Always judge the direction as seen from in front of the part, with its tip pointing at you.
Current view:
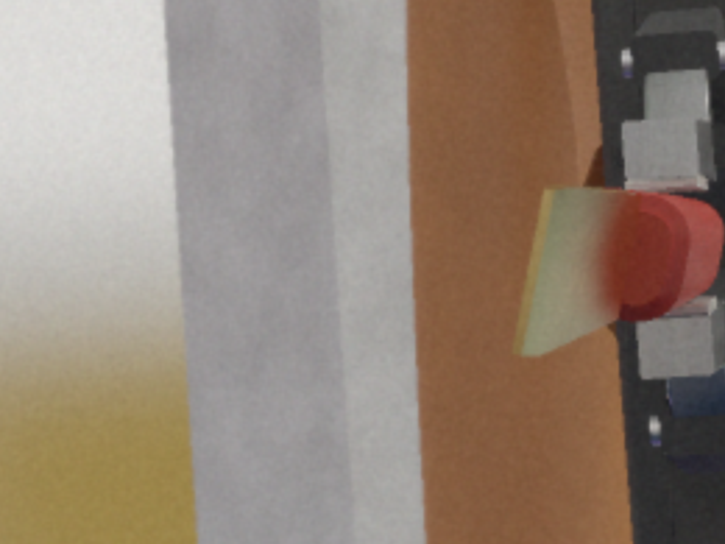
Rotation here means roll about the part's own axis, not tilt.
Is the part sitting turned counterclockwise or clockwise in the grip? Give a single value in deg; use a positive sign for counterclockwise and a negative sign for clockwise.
-16
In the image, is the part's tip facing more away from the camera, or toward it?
toward
